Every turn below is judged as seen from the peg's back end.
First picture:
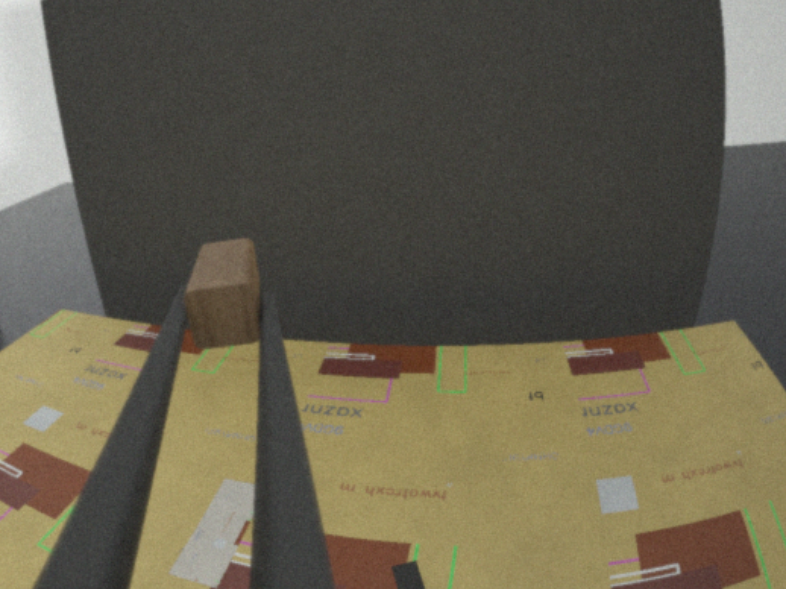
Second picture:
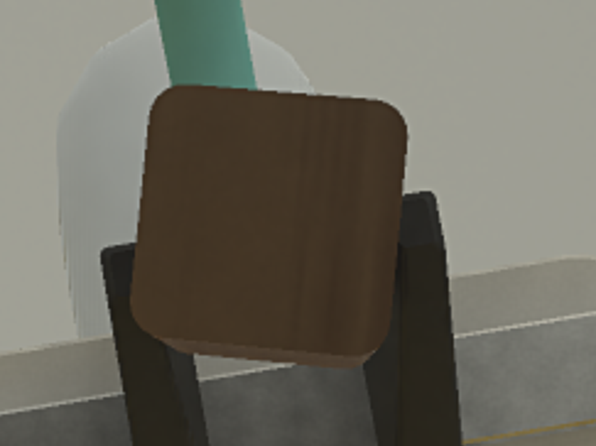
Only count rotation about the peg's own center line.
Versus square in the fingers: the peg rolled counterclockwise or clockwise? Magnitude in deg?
counterclockwise, 16°
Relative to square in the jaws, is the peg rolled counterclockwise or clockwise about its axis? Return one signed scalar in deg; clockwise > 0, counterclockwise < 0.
-16
